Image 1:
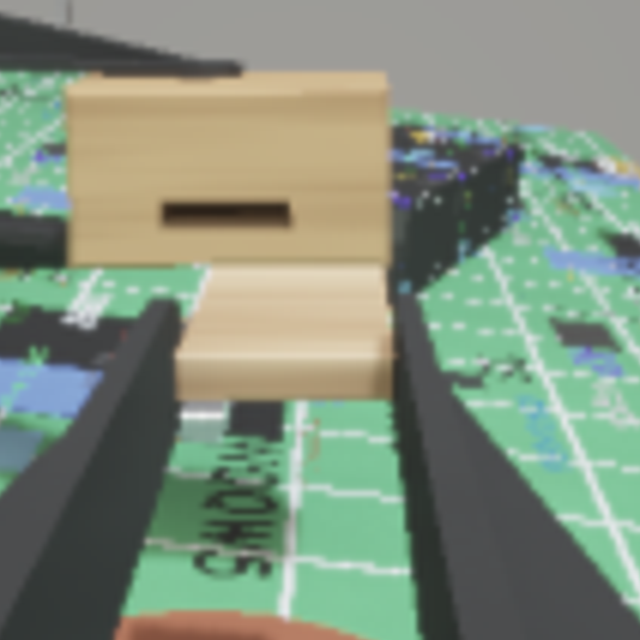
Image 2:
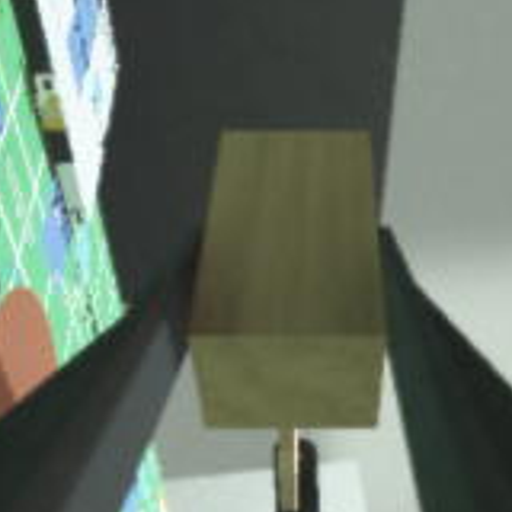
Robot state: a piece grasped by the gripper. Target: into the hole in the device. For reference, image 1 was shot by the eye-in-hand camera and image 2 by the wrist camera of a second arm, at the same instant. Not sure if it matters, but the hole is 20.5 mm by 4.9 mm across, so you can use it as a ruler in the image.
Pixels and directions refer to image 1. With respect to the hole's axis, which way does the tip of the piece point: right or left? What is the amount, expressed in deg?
0°
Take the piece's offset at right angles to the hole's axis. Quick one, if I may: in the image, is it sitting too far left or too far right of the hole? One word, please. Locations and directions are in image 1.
right
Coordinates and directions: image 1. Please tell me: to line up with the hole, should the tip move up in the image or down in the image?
Down
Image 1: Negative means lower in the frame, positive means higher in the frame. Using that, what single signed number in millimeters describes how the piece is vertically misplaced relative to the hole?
+2 mm
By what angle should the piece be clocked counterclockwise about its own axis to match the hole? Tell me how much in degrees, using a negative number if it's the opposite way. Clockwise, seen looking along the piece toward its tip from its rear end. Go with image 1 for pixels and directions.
0
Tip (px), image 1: (297,282)
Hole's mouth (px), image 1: (225,215)
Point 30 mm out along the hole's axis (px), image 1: (208,257)
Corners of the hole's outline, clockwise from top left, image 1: (159,200), (291,200), (291,230), (160,231)
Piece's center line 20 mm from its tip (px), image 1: (291,328)
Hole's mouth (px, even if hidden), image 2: (265,317)
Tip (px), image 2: (287,415)
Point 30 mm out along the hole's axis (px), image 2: (271,405)
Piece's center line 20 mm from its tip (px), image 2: (289,456)
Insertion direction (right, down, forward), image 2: [0.00, -0.76, -0.65]
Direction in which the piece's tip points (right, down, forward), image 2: [0.00, -0.76, -0.65]
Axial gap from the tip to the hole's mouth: 54 mm
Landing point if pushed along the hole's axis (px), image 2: (279,269)
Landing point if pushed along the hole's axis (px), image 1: (307,201)
